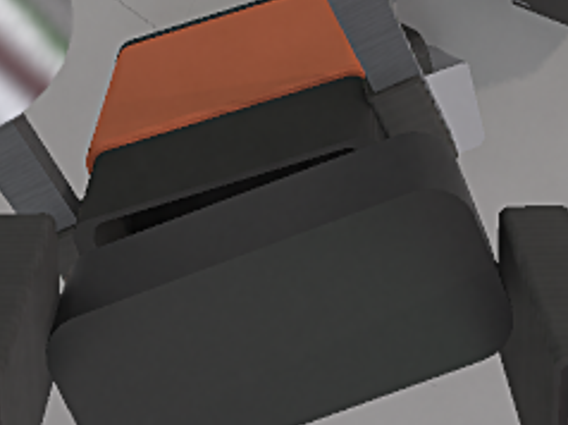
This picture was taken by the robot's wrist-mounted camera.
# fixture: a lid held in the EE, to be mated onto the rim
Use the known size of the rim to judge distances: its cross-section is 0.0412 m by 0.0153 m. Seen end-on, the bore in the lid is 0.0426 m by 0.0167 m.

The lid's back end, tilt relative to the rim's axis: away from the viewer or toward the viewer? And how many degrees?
0°
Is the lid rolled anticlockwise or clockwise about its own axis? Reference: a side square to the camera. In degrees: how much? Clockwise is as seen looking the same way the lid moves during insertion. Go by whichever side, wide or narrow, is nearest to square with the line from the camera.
anticlockwise, 21°
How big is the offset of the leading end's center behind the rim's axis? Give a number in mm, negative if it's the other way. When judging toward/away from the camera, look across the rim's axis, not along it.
-5.9
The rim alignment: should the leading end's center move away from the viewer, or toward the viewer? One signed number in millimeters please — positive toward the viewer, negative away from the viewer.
-5.9
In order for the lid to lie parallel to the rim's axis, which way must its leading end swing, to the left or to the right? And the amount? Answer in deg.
0°
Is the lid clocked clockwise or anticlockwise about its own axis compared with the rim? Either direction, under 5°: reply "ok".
ok
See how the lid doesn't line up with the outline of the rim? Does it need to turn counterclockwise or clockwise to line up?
clockwise
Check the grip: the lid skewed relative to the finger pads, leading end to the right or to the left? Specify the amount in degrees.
0°
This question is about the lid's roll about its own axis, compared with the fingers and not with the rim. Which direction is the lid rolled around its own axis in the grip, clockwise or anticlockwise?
anticlockwise
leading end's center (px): [278, 269]
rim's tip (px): [239, 231]
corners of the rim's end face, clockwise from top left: [67, 225], [375, 131], [410, 236], [108, 326]
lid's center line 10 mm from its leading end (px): [278, 317]
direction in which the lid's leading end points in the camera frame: [-0.01, -0.25, 0.97]
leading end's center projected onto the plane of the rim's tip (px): [277, 189]
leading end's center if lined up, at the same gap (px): [235, 315]
